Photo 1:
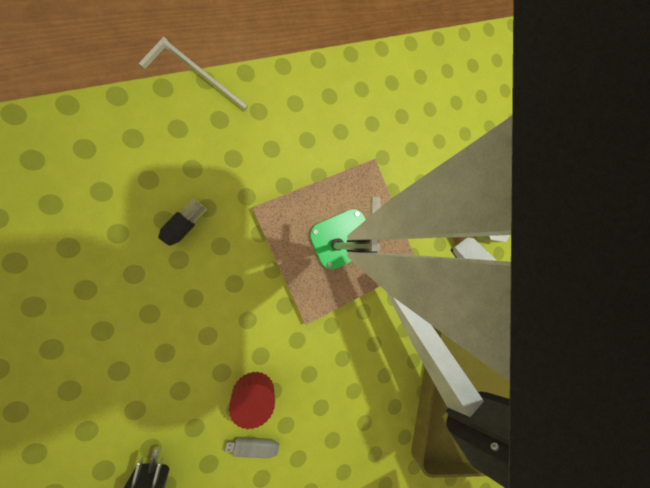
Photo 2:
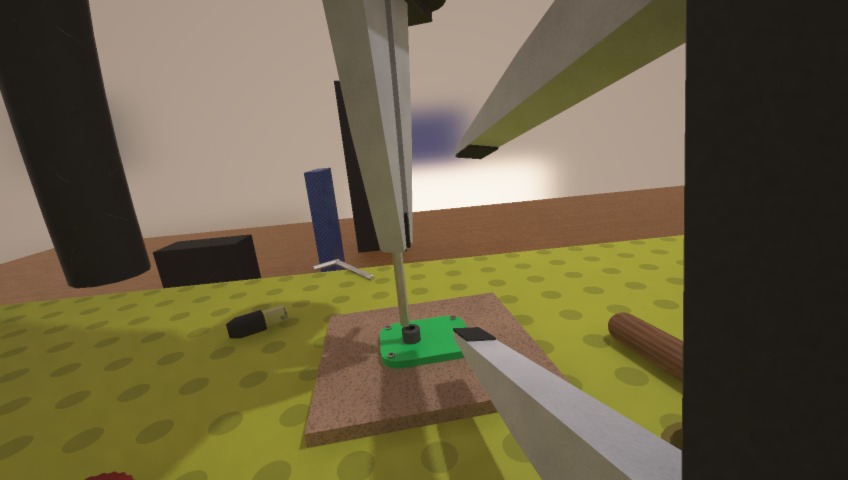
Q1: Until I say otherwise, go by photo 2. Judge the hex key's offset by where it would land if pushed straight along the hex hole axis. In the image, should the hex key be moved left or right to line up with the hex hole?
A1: Right

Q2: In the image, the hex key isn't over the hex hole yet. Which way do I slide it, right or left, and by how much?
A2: Right, 2.8 mm

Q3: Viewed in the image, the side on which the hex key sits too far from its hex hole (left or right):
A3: Left
